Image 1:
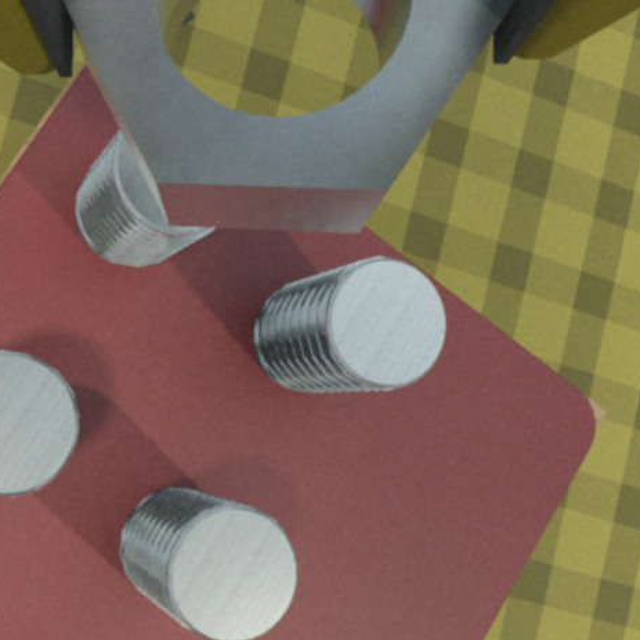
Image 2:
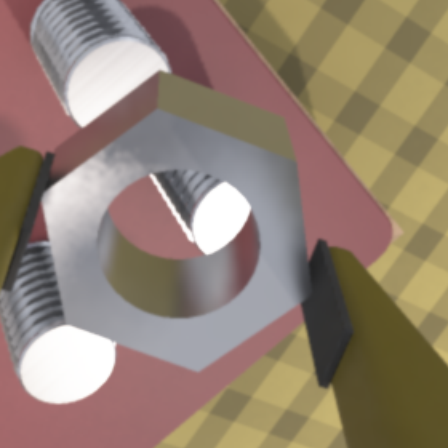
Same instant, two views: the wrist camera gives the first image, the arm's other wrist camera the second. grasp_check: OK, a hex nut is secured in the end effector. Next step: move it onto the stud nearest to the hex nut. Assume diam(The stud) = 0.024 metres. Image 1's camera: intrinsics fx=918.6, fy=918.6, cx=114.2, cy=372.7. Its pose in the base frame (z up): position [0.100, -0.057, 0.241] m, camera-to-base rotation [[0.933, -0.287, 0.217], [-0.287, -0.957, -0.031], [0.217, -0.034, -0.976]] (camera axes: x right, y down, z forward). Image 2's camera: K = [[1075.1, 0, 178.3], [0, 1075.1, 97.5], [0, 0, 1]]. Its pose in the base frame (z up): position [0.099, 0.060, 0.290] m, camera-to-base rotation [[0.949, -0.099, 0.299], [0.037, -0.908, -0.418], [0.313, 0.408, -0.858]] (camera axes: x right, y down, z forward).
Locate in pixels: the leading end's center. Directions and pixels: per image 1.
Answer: (271, 70)

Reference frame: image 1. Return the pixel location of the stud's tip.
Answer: (181, 166)

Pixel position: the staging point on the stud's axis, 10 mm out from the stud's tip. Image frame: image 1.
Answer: (199, 150)

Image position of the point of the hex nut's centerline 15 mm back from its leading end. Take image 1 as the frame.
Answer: (278, 15)

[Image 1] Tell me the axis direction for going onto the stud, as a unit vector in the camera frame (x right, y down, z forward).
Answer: [-0.22, 0.03, 0.98]

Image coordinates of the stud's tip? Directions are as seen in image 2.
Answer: (119, 90)

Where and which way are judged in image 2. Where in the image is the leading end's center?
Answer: (178, 192)

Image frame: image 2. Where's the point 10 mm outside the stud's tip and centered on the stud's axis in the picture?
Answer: (133, 110)

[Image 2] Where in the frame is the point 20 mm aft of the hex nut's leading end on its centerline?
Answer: (178, 244)

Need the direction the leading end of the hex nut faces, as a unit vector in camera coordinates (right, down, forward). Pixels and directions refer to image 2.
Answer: [0.00, -0.31, 0.95]

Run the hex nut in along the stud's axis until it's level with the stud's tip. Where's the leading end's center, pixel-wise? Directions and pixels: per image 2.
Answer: (110, 88)

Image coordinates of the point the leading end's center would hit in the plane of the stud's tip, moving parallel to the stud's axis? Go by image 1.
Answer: (169, 165)

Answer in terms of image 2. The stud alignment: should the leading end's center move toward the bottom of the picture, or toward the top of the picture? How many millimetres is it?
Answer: down, 0.8 mm

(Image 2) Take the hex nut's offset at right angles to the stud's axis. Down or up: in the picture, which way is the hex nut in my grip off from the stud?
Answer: up

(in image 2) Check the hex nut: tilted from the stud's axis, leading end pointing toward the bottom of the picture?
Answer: yes

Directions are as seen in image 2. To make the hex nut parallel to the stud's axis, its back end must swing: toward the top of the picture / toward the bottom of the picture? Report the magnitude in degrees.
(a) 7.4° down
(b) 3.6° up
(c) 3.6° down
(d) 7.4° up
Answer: a

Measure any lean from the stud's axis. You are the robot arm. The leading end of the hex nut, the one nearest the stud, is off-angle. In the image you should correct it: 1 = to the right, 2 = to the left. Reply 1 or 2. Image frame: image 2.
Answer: 2
